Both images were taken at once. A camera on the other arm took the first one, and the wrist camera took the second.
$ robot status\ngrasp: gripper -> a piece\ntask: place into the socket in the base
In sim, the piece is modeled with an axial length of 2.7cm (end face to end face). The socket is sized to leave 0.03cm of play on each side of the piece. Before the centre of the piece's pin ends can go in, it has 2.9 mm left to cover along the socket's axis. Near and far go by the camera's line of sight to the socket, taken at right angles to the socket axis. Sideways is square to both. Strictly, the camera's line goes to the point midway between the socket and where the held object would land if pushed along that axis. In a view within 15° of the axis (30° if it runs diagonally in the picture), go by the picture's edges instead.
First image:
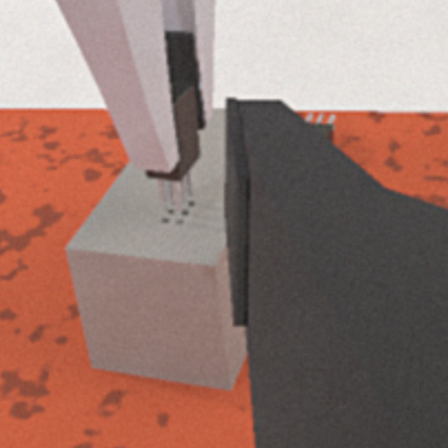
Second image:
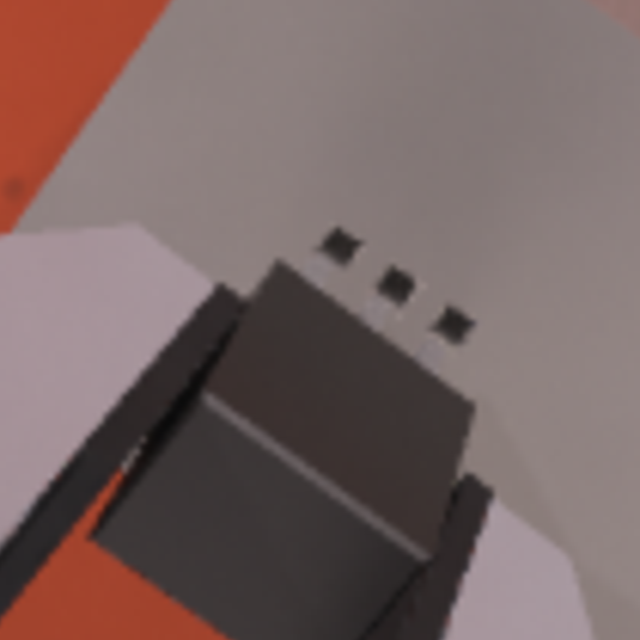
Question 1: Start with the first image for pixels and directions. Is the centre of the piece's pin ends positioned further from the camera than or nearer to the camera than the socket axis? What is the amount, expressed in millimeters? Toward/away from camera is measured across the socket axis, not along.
Nearer, 0.6 mm
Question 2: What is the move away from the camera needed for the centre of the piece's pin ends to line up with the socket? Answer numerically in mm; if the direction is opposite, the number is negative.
0.6
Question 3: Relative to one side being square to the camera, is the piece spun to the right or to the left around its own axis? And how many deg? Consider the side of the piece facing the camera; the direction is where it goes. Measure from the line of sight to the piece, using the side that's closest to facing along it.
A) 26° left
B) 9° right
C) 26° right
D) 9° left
A
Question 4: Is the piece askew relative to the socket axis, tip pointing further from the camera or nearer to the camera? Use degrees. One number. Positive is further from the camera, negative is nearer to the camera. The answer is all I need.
-2
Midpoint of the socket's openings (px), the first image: (178, 211)
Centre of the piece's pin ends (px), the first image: (177, 201)
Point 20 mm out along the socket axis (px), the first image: (166, 133)
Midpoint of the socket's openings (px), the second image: (376, 315)
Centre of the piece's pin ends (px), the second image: (354, 334)
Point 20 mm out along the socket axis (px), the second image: (302, 444)
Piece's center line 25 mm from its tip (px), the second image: (265, 533)
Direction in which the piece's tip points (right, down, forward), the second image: [-0.03, -0.21, 0.98]
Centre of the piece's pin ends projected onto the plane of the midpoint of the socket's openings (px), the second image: (364, 317)
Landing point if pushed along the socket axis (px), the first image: (179, 212)
